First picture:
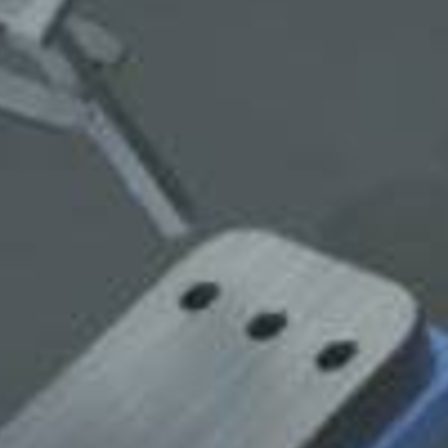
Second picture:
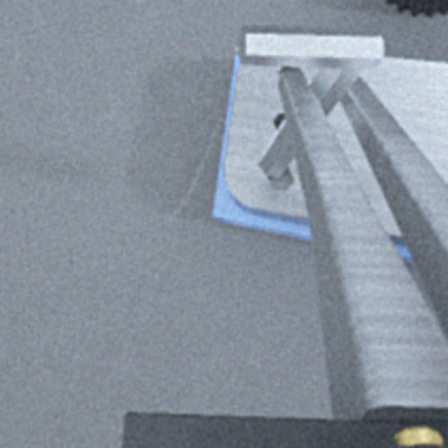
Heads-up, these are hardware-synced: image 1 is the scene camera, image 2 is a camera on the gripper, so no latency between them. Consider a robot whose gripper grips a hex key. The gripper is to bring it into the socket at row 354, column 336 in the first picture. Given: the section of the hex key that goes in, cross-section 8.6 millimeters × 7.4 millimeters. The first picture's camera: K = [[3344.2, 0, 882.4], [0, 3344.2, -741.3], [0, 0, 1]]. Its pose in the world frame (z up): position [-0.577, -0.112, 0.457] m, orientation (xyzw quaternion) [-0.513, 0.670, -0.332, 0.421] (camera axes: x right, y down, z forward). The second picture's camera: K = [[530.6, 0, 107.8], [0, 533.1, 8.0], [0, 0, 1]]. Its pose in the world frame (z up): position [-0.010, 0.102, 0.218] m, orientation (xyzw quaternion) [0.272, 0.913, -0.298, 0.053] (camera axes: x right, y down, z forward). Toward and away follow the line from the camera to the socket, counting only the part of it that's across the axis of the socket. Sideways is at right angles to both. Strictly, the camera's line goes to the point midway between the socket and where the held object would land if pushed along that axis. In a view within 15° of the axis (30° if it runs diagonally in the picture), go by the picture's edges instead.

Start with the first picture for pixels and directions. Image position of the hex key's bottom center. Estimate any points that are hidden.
[180, 220]
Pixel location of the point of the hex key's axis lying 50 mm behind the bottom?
[79, 81]
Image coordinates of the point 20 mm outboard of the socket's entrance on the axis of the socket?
[305, 276]
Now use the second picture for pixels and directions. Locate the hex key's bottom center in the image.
[271, 165]
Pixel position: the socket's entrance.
[290, 72]
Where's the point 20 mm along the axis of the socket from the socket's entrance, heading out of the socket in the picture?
[291, 47]
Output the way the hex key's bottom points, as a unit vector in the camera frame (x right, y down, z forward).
[-0.01, 0.60, 0.80]
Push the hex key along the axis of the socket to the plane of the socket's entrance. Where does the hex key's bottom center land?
[271, 178]
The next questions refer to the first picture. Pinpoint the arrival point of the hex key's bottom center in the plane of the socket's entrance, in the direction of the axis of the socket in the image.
[206, 284]
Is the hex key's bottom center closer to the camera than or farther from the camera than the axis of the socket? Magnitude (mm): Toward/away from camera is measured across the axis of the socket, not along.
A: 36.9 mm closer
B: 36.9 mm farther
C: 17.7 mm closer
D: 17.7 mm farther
B
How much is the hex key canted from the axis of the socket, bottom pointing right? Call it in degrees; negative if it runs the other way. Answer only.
8.0
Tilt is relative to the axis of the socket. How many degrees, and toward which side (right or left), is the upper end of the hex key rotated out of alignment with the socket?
8.0° to the left
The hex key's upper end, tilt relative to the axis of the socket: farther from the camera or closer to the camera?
Closer
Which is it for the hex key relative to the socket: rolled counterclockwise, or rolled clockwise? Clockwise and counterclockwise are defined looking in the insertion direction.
Counterclockwise
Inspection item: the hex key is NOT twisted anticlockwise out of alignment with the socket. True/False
False
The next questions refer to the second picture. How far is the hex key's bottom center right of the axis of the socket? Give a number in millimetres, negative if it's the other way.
-5.7
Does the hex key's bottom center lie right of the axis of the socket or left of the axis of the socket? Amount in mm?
Left, 5.7 mm
